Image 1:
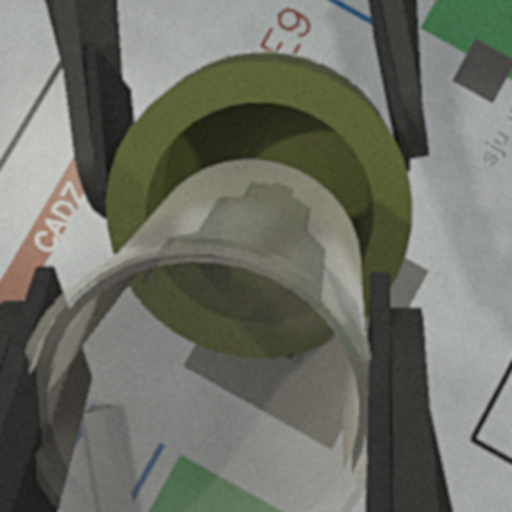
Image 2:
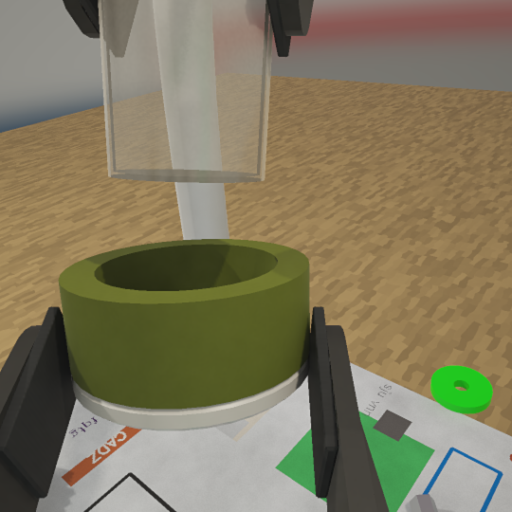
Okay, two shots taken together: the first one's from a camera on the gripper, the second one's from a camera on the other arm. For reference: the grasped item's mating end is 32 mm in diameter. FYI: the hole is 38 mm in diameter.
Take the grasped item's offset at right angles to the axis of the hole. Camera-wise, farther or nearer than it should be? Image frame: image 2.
Farther

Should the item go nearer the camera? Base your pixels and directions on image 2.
Yes

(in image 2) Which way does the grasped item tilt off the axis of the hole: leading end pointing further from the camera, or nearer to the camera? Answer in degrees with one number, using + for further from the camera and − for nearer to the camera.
-1

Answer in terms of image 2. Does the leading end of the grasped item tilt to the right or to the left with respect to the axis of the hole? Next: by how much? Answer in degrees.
left, 4°

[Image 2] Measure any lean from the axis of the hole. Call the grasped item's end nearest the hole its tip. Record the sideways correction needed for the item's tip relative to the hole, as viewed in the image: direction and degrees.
Right, 4°
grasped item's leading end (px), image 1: (253, 264)
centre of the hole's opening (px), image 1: (260, 215)
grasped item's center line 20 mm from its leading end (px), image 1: (234, 318)
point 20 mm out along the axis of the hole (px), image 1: (253, 249)
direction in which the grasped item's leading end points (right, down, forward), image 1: [0.01, -0.25, 0.97]
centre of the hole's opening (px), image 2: (188, 263)
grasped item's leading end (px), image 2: (188, 177)
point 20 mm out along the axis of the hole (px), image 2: (181, 168)
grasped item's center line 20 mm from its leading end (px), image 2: (188, 76)
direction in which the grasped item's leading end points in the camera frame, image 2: [-0.03, 0.98, 0.21]
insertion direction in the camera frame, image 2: [0.03, 0.97, 0.24]
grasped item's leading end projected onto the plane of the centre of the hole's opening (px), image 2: (193, 260)
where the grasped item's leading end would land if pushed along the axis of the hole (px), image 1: (259, 231)

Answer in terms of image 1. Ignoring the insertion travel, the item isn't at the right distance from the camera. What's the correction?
Bring it closer to the camera.

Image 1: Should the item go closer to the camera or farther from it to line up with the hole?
Closer
